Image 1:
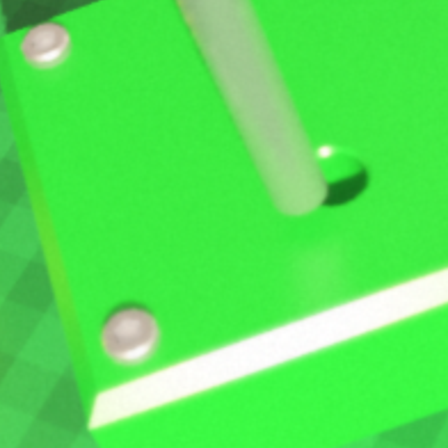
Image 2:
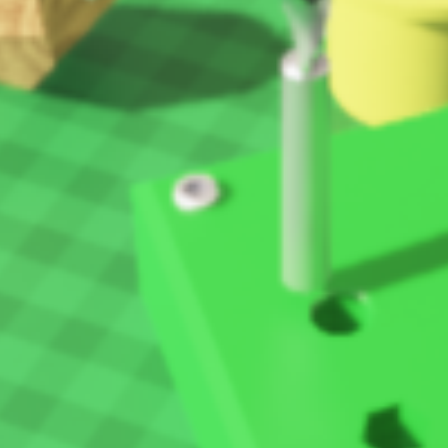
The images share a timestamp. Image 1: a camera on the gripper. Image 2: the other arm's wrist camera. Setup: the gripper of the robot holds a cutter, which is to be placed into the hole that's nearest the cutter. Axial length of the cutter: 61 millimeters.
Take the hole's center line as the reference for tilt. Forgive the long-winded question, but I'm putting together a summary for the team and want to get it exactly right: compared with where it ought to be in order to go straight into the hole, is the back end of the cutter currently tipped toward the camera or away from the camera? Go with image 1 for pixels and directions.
Away
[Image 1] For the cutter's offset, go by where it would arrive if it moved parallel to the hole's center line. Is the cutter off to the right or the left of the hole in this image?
The left
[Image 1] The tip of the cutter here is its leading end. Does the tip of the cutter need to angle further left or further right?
Further left
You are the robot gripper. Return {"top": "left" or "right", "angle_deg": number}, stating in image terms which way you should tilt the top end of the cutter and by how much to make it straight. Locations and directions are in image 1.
{"top": "right", "angle_deg": 5}
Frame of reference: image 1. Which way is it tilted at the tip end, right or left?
right
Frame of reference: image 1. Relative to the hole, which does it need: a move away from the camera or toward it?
away
